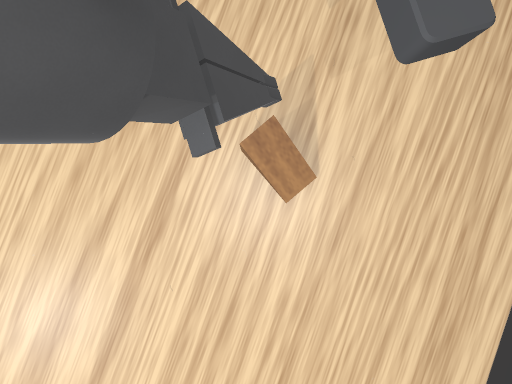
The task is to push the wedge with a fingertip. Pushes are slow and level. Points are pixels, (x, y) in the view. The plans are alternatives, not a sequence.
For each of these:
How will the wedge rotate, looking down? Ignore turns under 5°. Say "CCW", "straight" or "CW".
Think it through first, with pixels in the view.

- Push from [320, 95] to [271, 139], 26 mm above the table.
Center of mass: [273, 154]
Looking along the push, its line passes 10 mm right of the center of mass.
Pushing on the right turns it counterclockwise.
Answer: CCW

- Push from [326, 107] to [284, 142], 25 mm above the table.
Center of mass: [273, 154]
The line of the push goes through the center of mass.
That leaves almost no lever to turn it.
Answer: straight

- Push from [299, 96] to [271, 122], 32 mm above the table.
Center of mass: [273, 154]
Looking along the push, its line passes 19 mm right of the center of mass.
Pushing on the right turns it counterclockwise.
Answer: CCW

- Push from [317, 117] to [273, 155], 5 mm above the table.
Center of mass: [273, 154]
The line of the push goes through the center of mass.
That leaves almost no lever to turn it.
Answer: straight

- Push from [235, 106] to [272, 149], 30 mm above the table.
Center of mass: [273, 154]
The line of the push goes through the center of mass.
That leaves almost no lever to turn it.
Answer: straight

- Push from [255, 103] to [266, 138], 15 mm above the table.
Center of mass: [273, 154]
Looking along the push, its line passes 2 mm right of the center of mass.
That leaves almost no lever to turn it.
Answer: straight

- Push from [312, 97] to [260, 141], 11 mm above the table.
Center of mass: [273, 154]
Looking along the push, its line passes 16 mm right of the center of mass.
Pushing on the right turns it counterclockwise.
Answer: CCW

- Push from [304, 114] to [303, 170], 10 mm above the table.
Center of mass: [273, 154]
Looking along the push, its line passes 28 mm left of the center of mass.
Pushing on the left turns it clockwise.
Answer: CW
